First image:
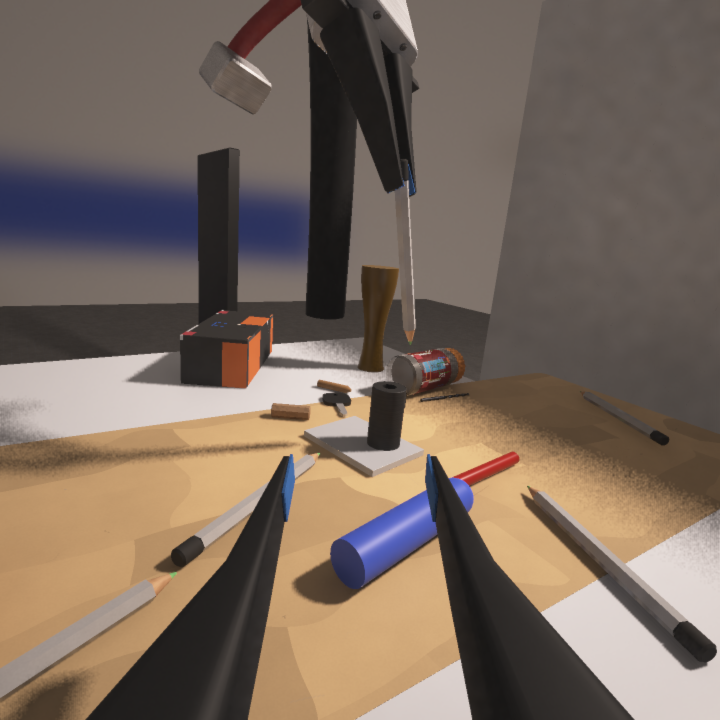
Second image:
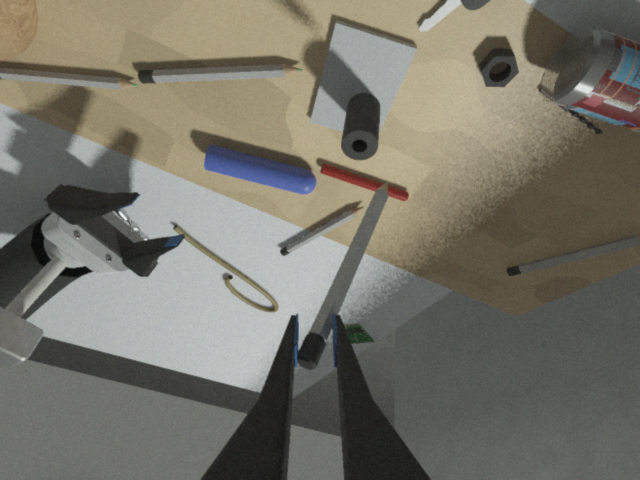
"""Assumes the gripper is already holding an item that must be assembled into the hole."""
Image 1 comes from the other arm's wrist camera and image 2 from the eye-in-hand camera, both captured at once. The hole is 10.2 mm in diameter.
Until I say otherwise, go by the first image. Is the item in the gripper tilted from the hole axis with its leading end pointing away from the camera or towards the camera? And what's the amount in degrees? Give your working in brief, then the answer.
If it were straight, the item would be seen about 77° from end-on
It's seen about 66° from end-on
Its tail end leans 77 - 66 = 11° towards the camera, so its leading end points away from the camera
So: away, 11 degrees

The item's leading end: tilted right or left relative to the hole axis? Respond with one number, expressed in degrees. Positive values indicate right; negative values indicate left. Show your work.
Leading end at (410, 344)
50 mm back along its center line: (406, 276)
If it were straight, that would be at (418, 274)
The difference has a component of 12.1 px left
At about 1.49 px/mm, that's 12.1 / 1.49 = 8.1 mm
Its tail end leans asin(8.1 / 50) = 9° that way, so its leading end points right
So: 9

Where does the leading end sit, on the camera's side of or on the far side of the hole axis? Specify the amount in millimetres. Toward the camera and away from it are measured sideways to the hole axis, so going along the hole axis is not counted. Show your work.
The first image: leading end at (410, 344), hole at (389, 386)
The second image: leading end at (387, 182), hole at (359, 146)
Let g be the gap along the axis, d the offset away from the first image's camera, and s the offset to the right in the first image
s ≈ 11.2 mm
In the first image it looks 31.2 mm out along the axis: 0.95 g + 0.32 d - 0.01 s = 31.2
In the second image it looks 18.9 mm across the axis (right is positive): 0.9 d + 0.44 s = 18.9
Solving: g = 27.7 mm, d = 15.5 mm
So: far side, 15.5 mm
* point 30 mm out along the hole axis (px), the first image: (394, 345)
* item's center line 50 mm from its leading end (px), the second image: (361, 239)
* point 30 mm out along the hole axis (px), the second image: (355, 177)
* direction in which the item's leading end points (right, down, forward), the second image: [0.39, -0.68, 0.62]
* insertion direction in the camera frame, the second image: [0.14, -0.77, 0.62]
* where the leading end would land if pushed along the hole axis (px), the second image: (388, 152)
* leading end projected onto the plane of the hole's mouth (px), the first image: (405, 381)

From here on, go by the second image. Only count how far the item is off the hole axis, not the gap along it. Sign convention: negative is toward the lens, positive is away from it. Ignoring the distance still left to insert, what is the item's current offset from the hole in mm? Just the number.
4.4

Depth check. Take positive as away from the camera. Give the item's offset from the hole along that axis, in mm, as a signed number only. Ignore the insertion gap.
+4.4

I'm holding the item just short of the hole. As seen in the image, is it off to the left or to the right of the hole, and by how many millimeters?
To the right, 18.6 mm

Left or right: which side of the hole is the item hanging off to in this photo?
right

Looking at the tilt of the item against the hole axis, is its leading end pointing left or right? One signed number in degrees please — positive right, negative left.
14

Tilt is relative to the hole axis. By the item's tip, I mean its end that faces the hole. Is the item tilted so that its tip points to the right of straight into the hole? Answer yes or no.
yes
